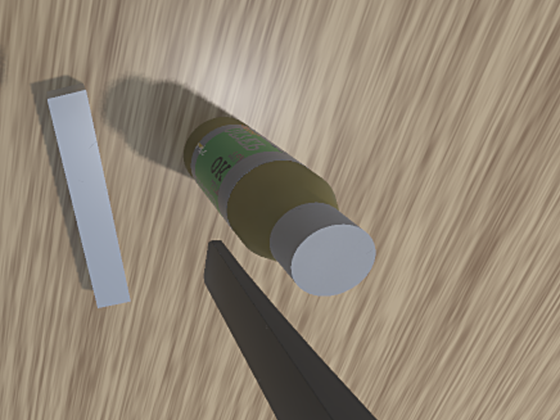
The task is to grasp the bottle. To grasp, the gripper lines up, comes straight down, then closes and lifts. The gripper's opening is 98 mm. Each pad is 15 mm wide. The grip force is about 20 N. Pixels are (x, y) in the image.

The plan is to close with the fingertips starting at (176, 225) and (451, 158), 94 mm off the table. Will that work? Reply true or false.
false
